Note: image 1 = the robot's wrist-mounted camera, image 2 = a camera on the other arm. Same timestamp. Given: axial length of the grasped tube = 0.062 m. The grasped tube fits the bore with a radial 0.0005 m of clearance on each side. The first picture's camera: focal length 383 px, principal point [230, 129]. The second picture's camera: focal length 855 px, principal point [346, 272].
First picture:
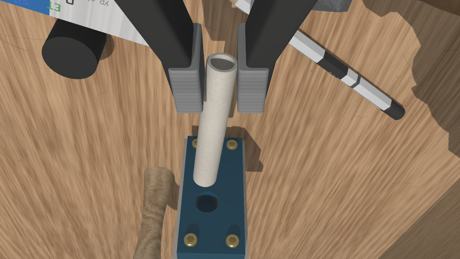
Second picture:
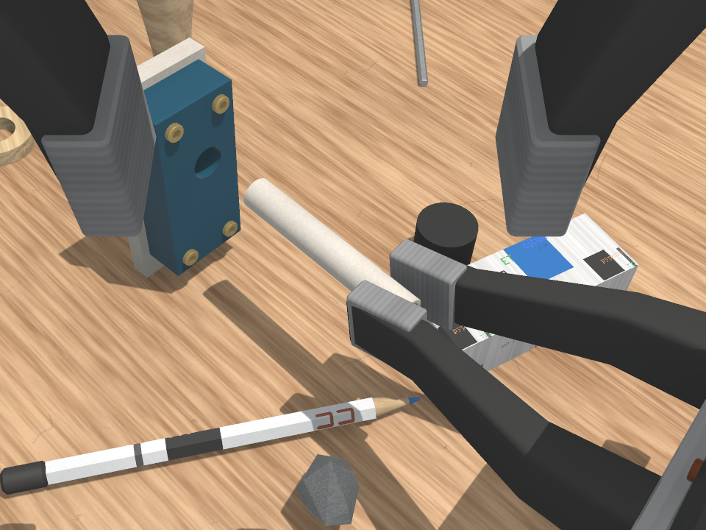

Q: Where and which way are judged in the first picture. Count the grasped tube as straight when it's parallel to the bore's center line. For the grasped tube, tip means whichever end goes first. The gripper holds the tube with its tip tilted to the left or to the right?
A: The tip is tilted to the left.

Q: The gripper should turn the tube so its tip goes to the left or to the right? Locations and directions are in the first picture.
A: So the tip goes to the right.

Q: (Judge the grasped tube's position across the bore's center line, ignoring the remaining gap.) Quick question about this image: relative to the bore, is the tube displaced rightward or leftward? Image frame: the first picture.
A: It's displaced leftward.

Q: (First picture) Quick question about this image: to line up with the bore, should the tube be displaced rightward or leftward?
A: It should be displaced rightward.

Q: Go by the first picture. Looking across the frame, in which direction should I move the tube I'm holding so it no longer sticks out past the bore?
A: To the right.
